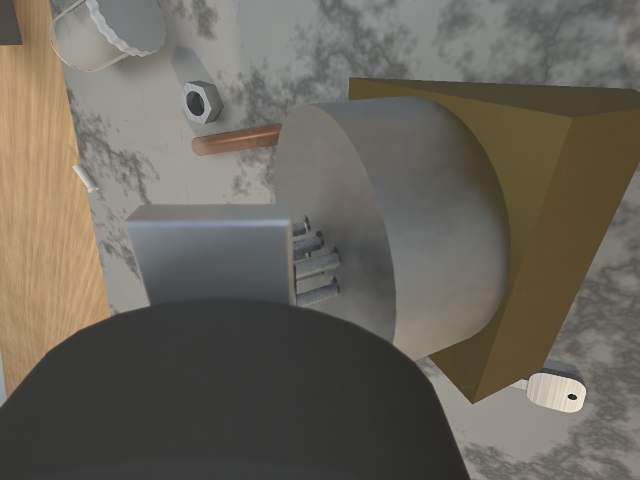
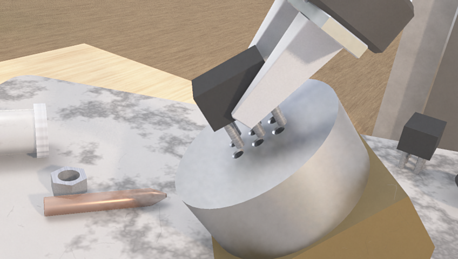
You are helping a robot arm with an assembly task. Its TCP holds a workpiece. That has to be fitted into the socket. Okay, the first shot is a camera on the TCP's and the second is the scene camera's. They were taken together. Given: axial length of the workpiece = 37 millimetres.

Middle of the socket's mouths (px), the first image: (320, 253)
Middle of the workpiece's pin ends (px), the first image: (318, 257)
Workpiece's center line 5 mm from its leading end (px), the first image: (305, 261)
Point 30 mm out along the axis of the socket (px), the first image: (237, 273)
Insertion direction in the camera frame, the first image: [0.91, -0.22, 0.36]
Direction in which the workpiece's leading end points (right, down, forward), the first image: [0.88, -0.22, 0.41]
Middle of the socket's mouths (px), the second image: (256, 136)
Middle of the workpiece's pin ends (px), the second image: (259, 129)
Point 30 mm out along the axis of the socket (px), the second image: (225, 91)
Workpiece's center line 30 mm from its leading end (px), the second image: (231, 82)
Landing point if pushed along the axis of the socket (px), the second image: (261, 132)
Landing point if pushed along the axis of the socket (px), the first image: (323, 256)

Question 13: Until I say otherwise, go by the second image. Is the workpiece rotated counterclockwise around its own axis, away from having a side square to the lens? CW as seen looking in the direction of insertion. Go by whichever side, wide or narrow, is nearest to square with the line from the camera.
No

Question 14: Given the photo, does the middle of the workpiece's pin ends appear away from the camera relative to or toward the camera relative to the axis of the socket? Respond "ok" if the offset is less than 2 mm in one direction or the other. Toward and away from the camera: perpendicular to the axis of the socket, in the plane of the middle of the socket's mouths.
ok

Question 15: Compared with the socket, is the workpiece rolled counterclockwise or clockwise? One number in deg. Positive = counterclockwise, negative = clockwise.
0.2

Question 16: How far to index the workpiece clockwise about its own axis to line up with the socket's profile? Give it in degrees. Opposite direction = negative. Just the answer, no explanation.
0.2

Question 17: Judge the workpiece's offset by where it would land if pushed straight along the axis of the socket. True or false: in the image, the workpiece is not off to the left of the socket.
True

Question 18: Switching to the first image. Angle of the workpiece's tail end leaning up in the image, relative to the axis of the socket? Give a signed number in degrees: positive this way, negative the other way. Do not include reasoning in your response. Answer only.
-0.7
